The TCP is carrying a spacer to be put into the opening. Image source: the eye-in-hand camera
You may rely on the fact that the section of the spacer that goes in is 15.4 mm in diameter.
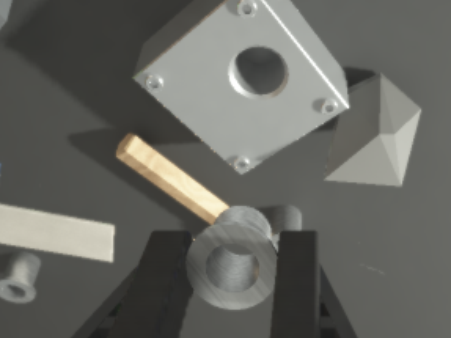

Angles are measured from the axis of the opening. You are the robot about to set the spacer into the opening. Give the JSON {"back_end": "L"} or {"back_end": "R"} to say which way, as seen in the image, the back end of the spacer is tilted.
{"back_end": "L"}
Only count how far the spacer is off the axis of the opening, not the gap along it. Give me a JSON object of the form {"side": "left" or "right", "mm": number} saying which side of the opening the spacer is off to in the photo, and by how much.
{"side": "left", "mm": 2}
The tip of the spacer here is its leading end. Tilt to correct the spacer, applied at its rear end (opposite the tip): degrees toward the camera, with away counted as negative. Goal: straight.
-26.6°
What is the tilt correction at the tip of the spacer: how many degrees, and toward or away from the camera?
26.6° toward the camera
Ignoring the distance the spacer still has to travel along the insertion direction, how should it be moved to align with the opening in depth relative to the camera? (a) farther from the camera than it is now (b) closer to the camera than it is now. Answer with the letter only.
a
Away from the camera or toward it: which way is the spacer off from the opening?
toward
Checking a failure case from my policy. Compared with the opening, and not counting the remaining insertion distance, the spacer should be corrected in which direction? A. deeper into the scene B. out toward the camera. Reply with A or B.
A
